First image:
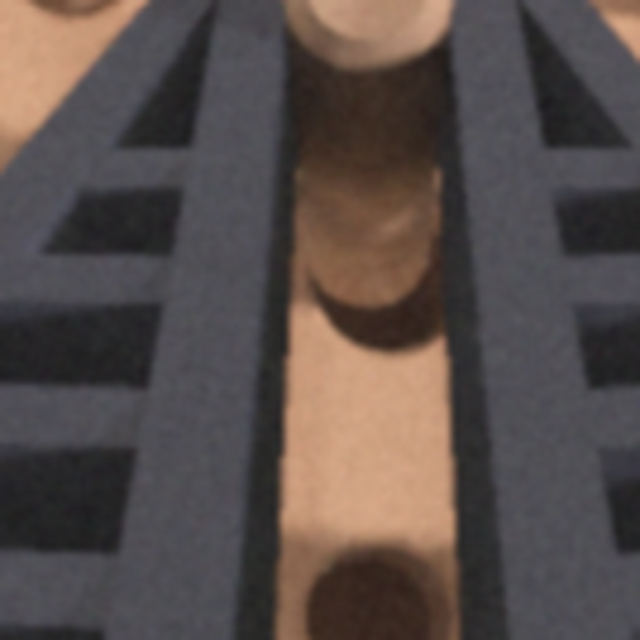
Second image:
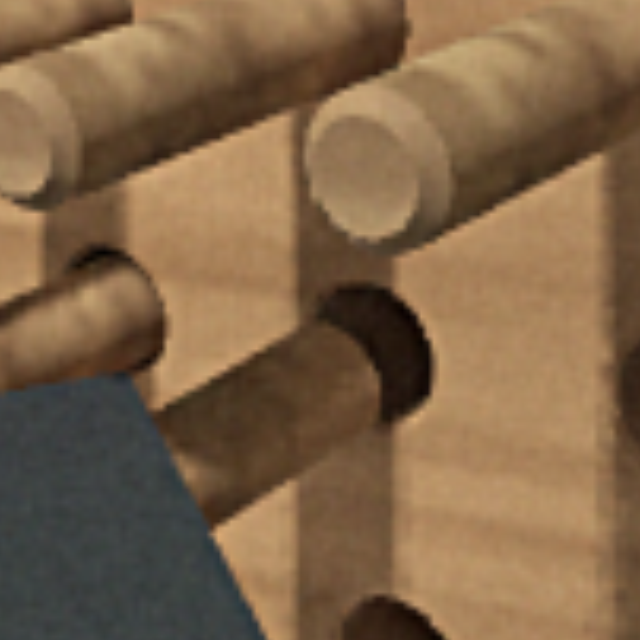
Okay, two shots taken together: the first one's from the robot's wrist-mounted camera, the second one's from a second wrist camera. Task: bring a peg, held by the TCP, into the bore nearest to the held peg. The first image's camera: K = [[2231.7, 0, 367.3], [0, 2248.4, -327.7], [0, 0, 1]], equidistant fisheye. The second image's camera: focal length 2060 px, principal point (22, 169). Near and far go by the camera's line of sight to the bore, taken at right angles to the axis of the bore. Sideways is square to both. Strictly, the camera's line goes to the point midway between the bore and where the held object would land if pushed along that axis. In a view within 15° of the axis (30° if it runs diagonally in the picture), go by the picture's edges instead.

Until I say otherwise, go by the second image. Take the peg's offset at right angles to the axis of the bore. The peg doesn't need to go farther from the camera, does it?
No, it doesn't.
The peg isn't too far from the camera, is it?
Yes, it is.
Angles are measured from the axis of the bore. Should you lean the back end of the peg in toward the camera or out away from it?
toward
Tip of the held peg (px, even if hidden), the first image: (367, 252)
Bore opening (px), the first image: (386, 280)
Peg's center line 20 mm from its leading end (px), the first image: (367, 130)
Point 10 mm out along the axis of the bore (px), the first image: (401, 243)
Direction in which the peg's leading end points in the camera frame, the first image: [0.00, 0.51, 0.86]
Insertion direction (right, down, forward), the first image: [-0.07, 0.44, 0.89]
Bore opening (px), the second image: (367, 356)
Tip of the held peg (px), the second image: (342, 373)
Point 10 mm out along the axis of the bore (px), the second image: (256, 420)
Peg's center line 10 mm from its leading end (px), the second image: (220, 447)
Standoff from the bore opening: 0.4 mm
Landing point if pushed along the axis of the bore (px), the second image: (346, 370)
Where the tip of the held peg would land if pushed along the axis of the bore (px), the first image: (367, 253)
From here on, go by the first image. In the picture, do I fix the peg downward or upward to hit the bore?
Fix it downward in the picture.
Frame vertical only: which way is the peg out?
Toward the top
